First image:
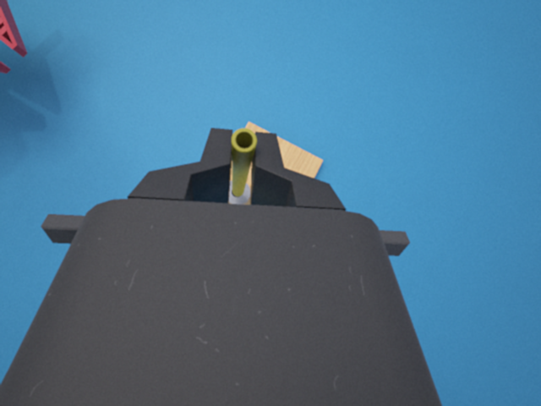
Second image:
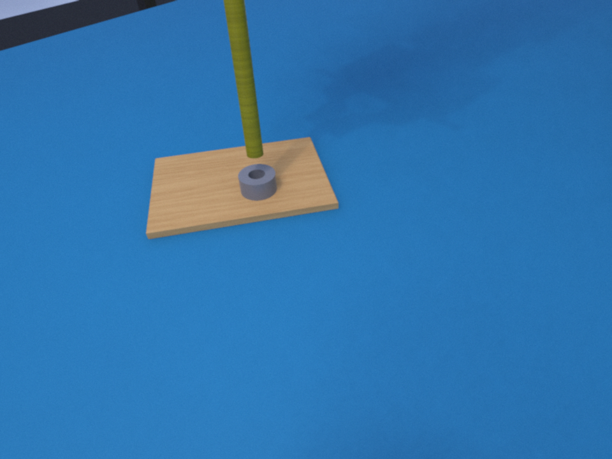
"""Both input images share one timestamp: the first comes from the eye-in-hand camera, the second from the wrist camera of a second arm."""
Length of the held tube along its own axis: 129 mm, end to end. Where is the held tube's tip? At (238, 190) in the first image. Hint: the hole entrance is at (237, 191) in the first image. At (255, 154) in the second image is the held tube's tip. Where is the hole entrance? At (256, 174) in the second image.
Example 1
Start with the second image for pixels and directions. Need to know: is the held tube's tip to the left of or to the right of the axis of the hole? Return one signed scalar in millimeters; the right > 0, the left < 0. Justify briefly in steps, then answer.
Tip at (255, 154), hole at (256, 174)
Gap along the axis ≈ 12.4 mm
Pushed straight in, it lands at (257, 172)
Its miss has a component of 1.2 px to the right
Scale that way ≈ 1.68 px/mm
Offset = 1.2 / 1.68 = 0.7 mm
Answer: 0.7

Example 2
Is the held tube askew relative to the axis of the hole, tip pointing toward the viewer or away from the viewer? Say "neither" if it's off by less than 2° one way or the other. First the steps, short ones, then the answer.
If it were straight, the held tube would be seen about 59° from end-on
It's seen about 63° from end-on
Its rear end leans 63 - 59 = 4° away from the viewer, so its tip points toward the viewer
Answer: Toward

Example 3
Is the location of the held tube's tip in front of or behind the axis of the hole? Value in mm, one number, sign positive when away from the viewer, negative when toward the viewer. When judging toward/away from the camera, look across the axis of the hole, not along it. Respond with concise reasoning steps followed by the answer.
Tip at (255, 154), hole at (256, 174)
Gap along the axis ≈ 12.4 mm
Pushed straight in, it lands at (257, 172)
Its miss has a component of 1.6 px away from the viewer
Scale that way ≈ 0.94 px/mm
Offset = 1.6 / 0.94 = 1.7 mm
Answer: 1.7
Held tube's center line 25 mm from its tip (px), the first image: (238, 185)
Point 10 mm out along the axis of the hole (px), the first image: (236, 189)
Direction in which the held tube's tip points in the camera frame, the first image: [-0.13, 0.11, 0.99]
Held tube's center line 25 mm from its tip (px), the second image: (249, 113)
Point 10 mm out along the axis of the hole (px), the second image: (254, 159)
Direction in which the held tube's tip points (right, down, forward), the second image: [0.05, 0.79, 0.61]
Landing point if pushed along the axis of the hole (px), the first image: (238, 193)
